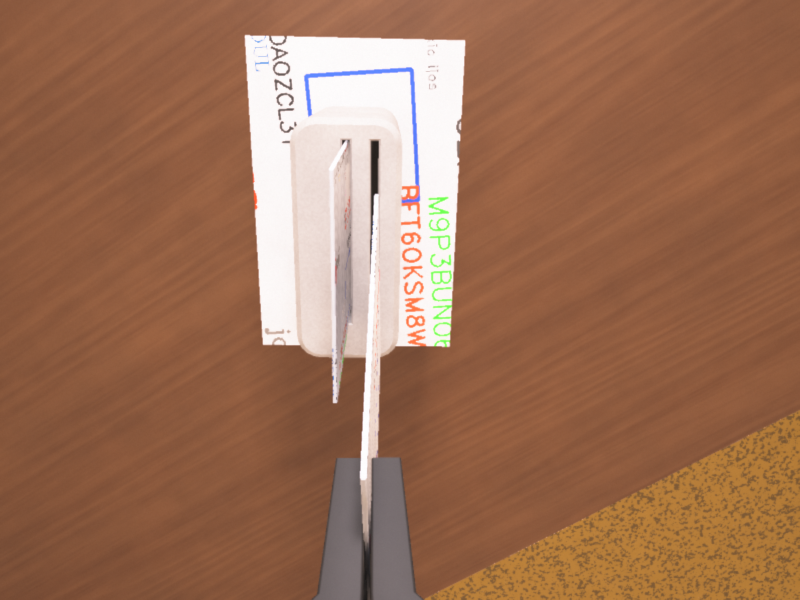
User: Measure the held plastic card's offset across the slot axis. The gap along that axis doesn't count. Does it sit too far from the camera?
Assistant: Yes.
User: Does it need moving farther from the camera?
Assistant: No.
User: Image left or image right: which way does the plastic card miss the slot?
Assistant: Image right
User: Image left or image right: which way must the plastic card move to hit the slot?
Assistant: Image left
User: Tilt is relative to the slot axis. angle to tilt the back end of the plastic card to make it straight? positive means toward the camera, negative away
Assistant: +19.6°
